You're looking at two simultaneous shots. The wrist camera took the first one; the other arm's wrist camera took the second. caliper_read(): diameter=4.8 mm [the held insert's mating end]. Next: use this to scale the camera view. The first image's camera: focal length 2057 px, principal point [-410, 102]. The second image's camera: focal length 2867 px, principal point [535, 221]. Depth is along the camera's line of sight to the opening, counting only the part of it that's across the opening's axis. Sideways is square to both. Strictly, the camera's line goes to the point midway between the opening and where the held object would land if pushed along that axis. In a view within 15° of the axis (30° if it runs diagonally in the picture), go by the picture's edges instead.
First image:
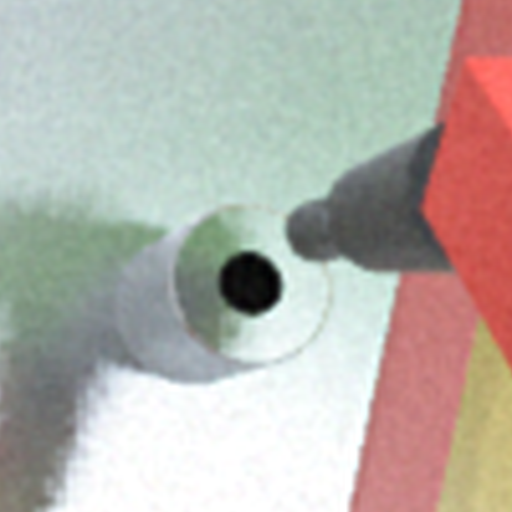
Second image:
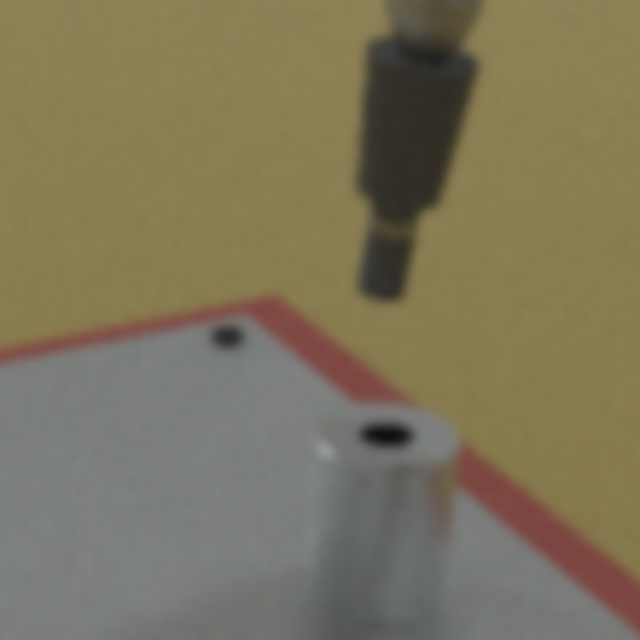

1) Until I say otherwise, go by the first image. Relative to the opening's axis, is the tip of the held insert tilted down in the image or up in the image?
Up
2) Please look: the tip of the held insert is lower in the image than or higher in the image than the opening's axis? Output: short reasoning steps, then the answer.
Tip at [312, 232], opening at [251, 283]
Gap along the axis ≈ 14.3 mm
Pushed straight in, it lands at [249, 262]
Its miss has a component of 19.6 px up in the image
Scale that way ≈ 12.17 px/mm
Offset = 19.6 / 12.17 = 1.6 mm
Final answer: Higher
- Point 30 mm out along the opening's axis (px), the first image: [398, 218]
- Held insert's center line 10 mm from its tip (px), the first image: [377, 217]
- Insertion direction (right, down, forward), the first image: [-0.03, 0.24, 0.97]
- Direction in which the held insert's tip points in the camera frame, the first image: [-0.13, 0.17, 0.98]
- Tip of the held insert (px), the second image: [380, 292]
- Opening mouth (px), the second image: [387, 434]
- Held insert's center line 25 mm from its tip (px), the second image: [425, 41]
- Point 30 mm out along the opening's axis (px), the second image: [403, 141]
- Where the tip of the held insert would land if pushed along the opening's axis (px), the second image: [373, 428]
